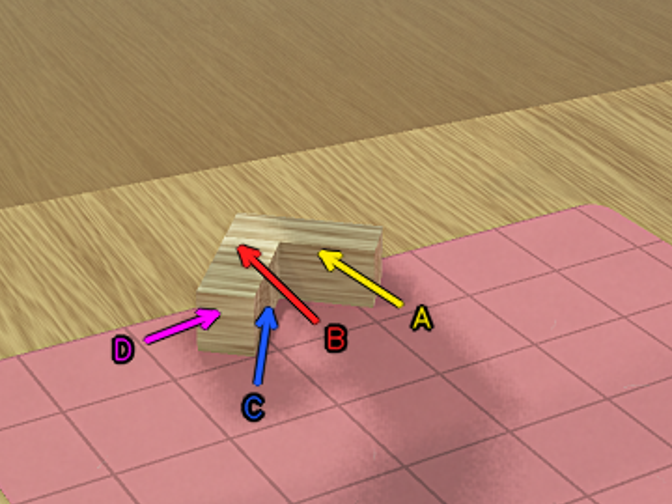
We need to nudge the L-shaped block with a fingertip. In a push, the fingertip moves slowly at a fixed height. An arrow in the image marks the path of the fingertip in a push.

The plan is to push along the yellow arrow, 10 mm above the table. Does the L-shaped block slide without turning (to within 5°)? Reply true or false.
false
